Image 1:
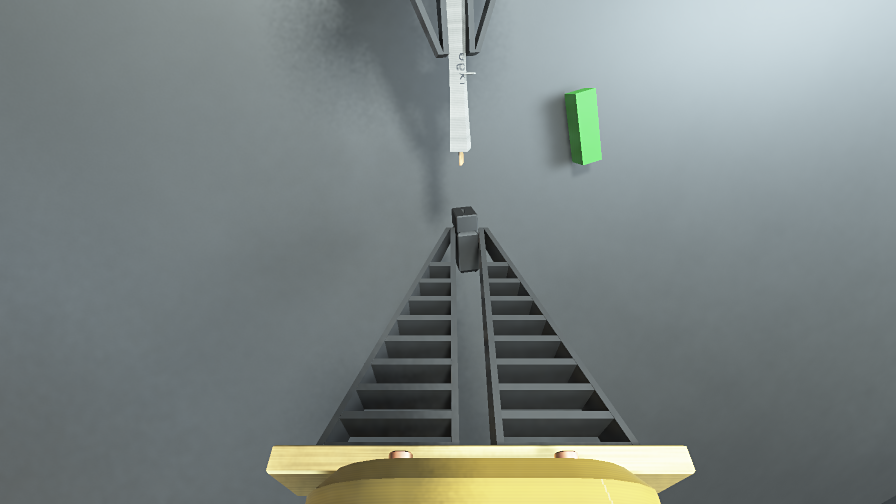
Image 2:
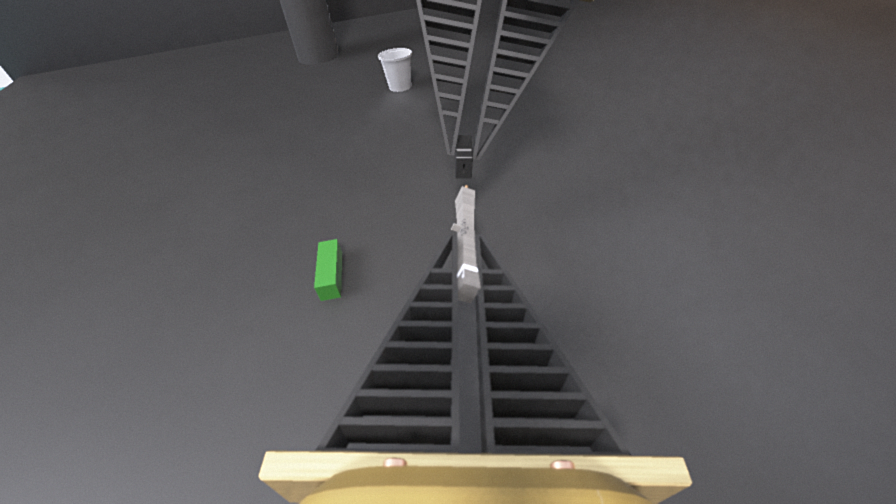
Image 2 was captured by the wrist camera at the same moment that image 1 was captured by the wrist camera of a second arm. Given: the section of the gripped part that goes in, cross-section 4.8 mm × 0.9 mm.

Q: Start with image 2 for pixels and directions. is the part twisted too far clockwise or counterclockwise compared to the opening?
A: clockwise
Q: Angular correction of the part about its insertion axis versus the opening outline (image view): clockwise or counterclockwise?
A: counterclockwise
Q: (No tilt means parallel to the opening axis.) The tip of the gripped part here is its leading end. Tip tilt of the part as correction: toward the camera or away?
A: As correction, the tip should be tilted 2° toward the camera.
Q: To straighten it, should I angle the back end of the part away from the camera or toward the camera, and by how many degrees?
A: Away from the camera, 2 degrees
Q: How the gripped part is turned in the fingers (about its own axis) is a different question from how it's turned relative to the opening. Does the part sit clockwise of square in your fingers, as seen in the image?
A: Yes
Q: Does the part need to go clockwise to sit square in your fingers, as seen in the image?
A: No
